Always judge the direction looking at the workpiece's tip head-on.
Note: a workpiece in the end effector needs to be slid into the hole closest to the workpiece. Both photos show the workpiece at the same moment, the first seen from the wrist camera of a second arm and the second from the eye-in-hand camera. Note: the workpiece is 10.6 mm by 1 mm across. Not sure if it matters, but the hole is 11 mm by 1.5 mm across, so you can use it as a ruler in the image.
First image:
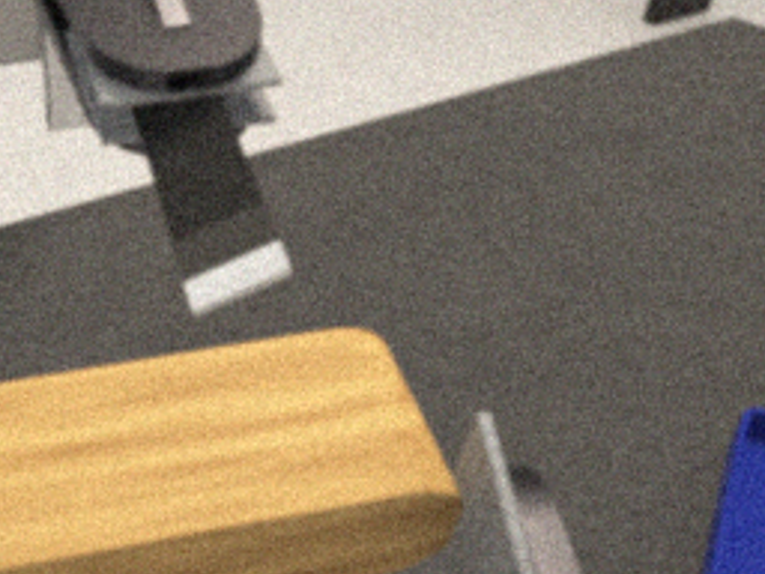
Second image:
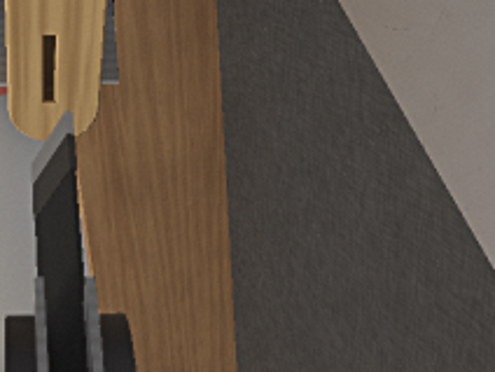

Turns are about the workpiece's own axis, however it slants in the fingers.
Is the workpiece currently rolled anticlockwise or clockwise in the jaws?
Anticlockwise
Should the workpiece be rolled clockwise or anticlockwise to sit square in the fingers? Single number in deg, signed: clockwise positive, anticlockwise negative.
24
